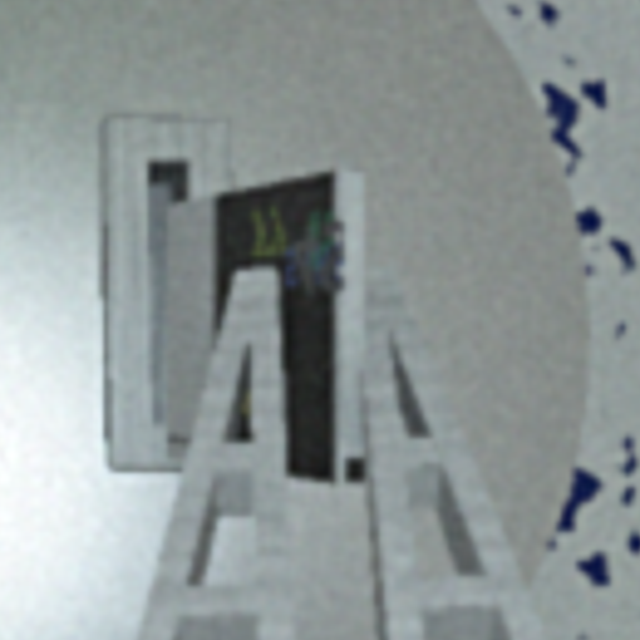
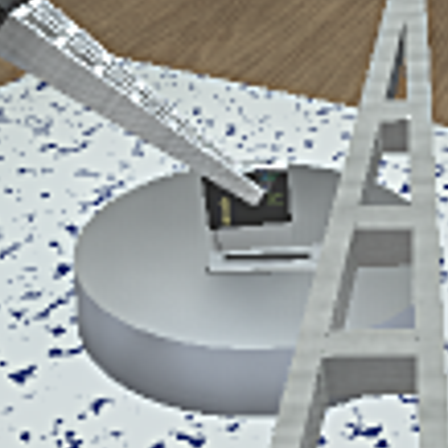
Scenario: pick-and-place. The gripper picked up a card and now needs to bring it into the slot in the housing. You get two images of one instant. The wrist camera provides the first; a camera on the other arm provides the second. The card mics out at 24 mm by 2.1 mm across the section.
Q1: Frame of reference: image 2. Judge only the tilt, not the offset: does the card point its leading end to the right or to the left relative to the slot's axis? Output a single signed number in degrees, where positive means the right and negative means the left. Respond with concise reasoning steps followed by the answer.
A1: Leading end at (252, 247)
30 mm back along its center line: (244, 173)
If it were straight, that would be at (252, 156)
The difference has a component of 7.8 px to the left
At about 3.53 px/mm, that's 7.8 / 3.53 = 2.2 mm
Its tail end leans asin(2.2 / 30) = 4° that way, so its leading end points to the right
So: 4

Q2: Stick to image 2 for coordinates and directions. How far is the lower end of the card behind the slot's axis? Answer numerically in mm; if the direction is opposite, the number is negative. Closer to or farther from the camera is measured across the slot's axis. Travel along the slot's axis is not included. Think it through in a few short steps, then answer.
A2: Leading end at (252, 247), slot at (267, 257)
Gap along the axis ≈ 3.4 mm
Pushed straight in, it lands at (252, 257)
Its miss has a component of 0.1 px toward the viewer
Scale that way ≈ 1.73 px/mm
Offset = 0.1 / 1.73 = 0.1 mm
So: -0.1

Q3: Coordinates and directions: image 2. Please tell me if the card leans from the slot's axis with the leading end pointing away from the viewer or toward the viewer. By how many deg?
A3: 16 degrees away

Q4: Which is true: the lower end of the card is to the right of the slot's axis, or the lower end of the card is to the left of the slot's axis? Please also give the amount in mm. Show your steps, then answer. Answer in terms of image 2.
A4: Leading end at (252, 247), slot at (267, 257)
Gap along the axis ≈ 3.4 mm
Pushed straight in, it lands at (252, 257)
Its miss has a component of 14.7 px to the left
Scale that way ≈ 3.36 px/mm
Offset = 14.7 / 3.36 = 4.4 mm
So: 4.4 mm left
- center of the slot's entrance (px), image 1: (170, 290)
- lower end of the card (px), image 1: (175, 332)
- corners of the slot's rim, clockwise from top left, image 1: (147, 159), (188, 159), (194, 425), (152, 425)
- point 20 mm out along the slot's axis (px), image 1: (205, 260)
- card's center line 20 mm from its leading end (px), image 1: (278, 329)
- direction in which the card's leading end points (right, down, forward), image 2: [0.02, 0.79, 0.61]
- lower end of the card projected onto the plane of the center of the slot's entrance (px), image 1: (170, 336)
